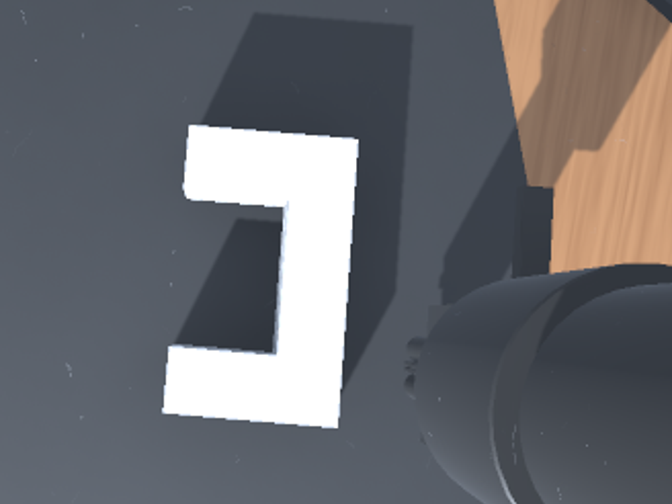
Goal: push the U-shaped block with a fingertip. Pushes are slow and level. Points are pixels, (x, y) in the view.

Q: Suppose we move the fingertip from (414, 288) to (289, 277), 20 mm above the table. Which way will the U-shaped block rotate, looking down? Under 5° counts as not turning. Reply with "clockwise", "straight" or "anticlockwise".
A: straight
